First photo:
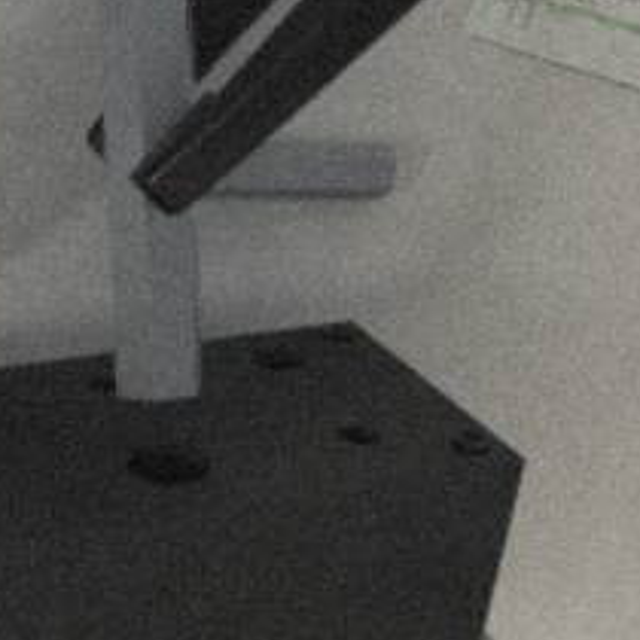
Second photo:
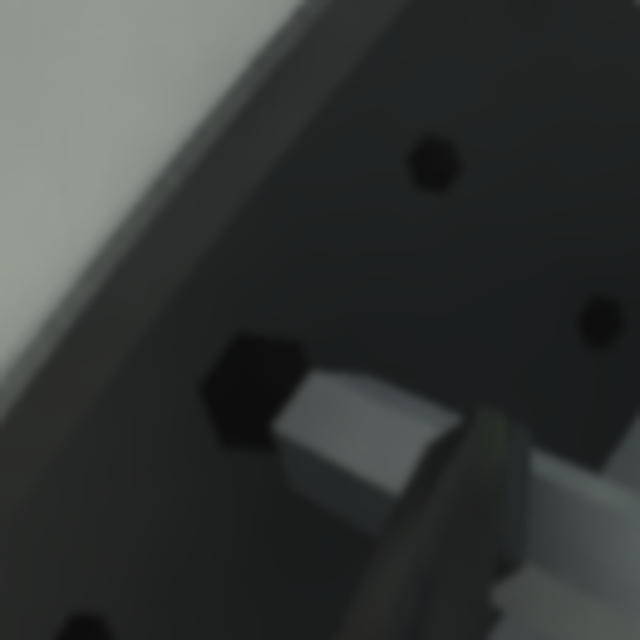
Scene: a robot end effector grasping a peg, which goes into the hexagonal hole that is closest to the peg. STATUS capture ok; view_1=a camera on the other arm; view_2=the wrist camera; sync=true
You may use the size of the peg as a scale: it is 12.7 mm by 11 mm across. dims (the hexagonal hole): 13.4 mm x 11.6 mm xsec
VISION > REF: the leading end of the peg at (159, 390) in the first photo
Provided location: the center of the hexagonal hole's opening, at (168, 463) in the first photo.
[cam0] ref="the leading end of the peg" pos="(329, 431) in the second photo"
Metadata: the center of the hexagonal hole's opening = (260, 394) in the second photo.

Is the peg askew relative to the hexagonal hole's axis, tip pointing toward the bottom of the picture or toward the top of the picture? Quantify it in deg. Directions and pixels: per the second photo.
Up, 5 deg
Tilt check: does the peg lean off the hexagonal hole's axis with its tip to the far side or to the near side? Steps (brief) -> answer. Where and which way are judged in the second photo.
If it were straight, the peg would be seen about 23° from end-on
It's seen about 37° from end-on
Its back end leans 37 - 23 = 14° to the far side, so its tip points to the near side
Answer: Near side
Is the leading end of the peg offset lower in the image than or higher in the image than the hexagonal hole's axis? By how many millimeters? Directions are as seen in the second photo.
Lower, 1.3 mm
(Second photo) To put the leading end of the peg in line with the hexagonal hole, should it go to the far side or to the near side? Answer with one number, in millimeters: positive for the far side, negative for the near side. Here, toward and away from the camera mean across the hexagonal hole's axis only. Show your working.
The second photo: tip at (329, 431), hexagonal hole at (260, 394)
The first photo: tip at (159, 390), hexagonal hole at (168, 463)
Let g be the gap along the axis, d the offset away from the second photo's camera, and s the offset downward in the second photo
s ≈ 1.3 mm
In the second photo it looks 7.2 mm out along the axis: 0.34 g + 0.94 d - 0.01 s = 7.2
In the first photo it looks 10.2 mm out along the axis: 0.87 g + 0.37 d + 0.34 s = 10.2
Solving: g = 9.4 mm, d = 4.3 mm
Answer: -4.3
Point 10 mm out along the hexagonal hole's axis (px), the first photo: (172, 401)
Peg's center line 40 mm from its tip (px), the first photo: (148, 91)
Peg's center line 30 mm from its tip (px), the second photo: (536, 535)
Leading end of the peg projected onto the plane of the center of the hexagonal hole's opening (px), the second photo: (294, 419)
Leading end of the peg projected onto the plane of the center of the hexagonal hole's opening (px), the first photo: (156, 449)
